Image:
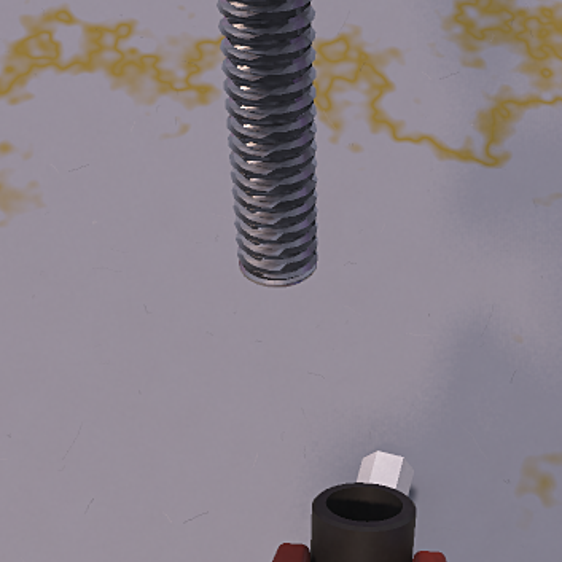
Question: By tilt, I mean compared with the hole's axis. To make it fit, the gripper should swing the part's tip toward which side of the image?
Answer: Left
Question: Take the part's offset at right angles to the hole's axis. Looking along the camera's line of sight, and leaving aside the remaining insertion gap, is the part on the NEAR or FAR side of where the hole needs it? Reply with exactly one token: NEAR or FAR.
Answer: NEAR
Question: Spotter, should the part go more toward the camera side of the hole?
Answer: No
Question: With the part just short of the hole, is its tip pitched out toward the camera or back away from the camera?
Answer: Back away from the camera
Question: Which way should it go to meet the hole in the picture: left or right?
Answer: Right
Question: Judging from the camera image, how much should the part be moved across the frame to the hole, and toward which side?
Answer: 9.9 mm toward the right
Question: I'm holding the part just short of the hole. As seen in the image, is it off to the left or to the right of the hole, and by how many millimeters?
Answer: To the left, 9.9 mm
